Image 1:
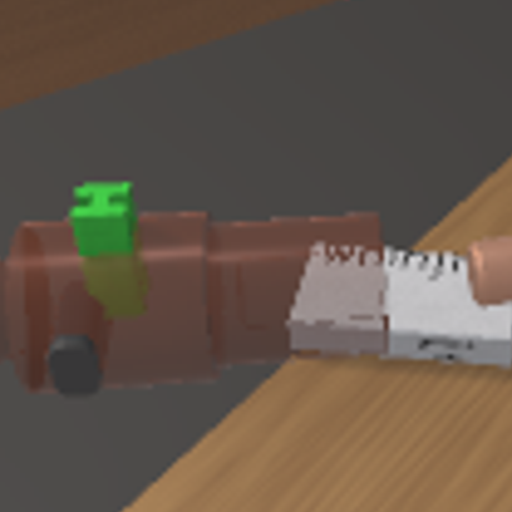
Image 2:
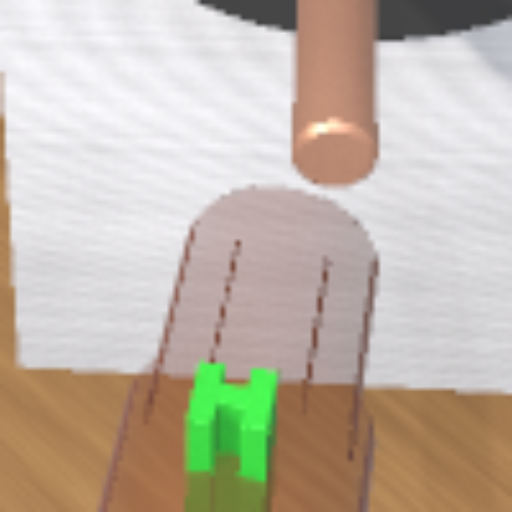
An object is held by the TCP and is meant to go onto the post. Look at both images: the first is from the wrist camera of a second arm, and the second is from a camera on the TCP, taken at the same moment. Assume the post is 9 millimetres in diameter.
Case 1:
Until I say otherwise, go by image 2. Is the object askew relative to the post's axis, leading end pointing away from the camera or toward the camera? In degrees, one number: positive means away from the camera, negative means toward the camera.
0
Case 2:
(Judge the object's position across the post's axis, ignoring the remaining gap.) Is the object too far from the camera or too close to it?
Too far from the camera, by 3.5 mm.
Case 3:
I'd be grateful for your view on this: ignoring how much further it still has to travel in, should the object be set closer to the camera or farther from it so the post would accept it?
closer
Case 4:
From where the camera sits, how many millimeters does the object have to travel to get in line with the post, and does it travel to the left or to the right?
5.1 mm, to the right
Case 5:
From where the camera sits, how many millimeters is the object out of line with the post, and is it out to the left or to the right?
5.1 mm, to the left
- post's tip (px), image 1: [472, 274]
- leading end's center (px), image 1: [383, 283]
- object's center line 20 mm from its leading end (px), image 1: [236, 293]
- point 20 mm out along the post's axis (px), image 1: [324, 295]
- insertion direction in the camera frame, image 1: [0.98, -0.13, 0.18]
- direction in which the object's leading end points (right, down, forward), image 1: [0.99, -0.06, 0.10]
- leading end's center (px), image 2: [281, 258]
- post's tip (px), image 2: [334, 159]
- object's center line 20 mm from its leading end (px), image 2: [253, 405]
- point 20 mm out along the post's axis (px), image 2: [332, 295]
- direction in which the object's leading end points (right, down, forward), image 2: [0.17, -0.58, 0.80]
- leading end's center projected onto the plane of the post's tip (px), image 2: [284, 183]
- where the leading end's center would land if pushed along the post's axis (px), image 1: [464, 271]
